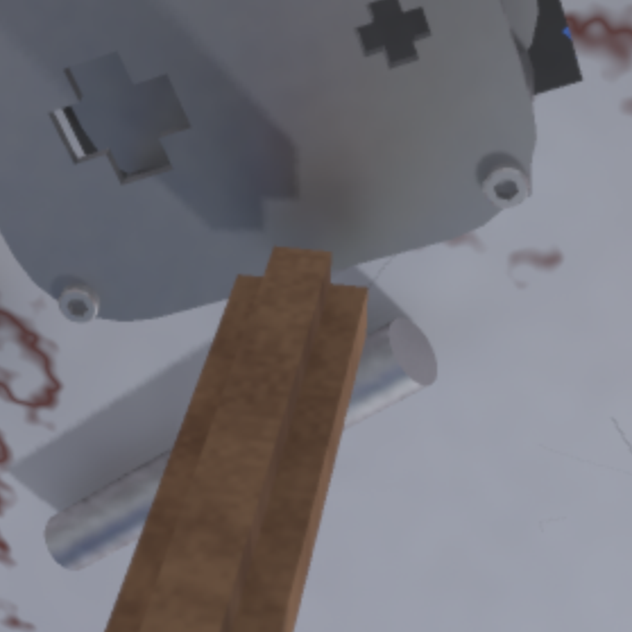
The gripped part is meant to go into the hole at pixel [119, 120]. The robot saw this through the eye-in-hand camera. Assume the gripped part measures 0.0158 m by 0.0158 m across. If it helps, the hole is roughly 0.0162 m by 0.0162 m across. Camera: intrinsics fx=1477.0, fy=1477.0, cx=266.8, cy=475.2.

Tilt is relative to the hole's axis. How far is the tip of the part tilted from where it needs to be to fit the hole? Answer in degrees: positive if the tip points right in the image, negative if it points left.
+2°
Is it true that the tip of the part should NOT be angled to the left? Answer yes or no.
no
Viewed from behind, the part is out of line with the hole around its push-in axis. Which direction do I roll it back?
Counterclockwise
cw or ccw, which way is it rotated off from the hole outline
cw
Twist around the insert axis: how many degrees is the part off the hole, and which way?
22°, clockwise
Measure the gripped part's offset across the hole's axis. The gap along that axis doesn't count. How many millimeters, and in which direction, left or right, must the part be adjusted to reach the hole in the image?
28 mm, left
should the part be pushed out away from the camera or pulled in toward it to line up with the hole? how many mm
pulled in toward the camera, 9 mm
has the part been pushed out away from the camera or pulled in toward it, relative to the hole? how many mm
pushed out away from the camera, 9 mm
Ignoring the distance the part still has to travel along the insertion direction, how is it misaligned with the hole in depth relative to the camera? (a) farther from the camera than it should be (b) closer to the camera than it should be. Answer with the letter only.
a
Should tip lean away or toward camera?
away
